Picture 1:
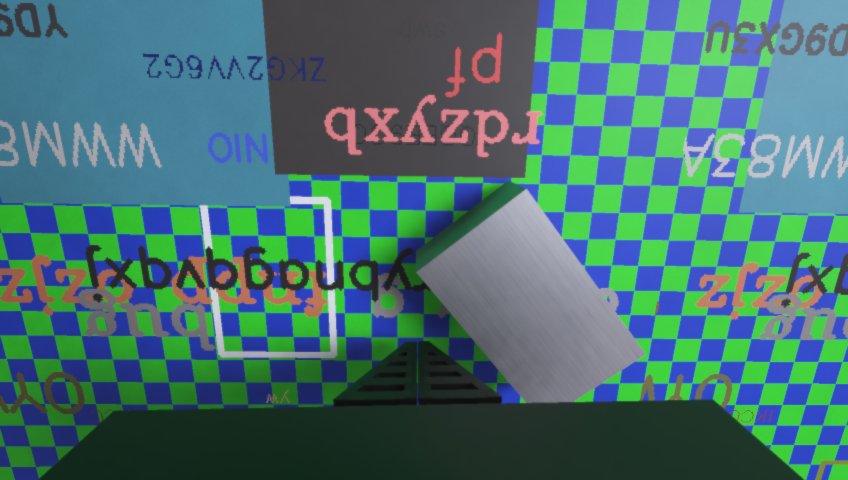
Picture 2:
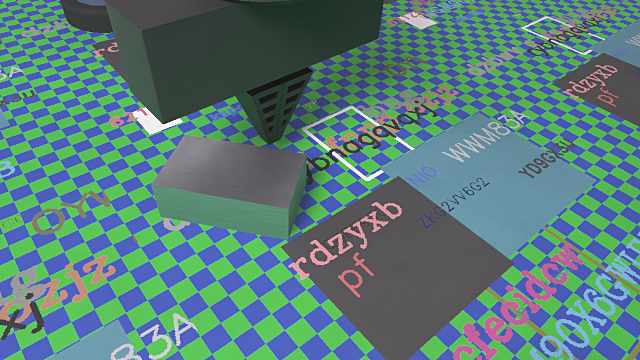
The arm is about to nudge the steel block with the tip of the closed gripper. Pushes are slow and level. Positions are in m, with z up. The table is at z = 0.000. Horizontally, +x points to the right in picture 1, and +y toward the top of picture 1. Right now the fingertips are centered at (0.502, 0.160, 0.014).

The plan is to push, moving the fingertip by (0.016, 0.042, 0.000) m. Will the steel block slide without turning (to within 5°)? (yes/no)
no

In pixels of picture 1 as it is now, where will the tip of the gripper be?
(462, 245)

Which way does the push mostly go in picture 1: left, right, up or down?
up

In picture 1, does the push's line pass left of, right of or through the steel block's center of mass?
Left of it
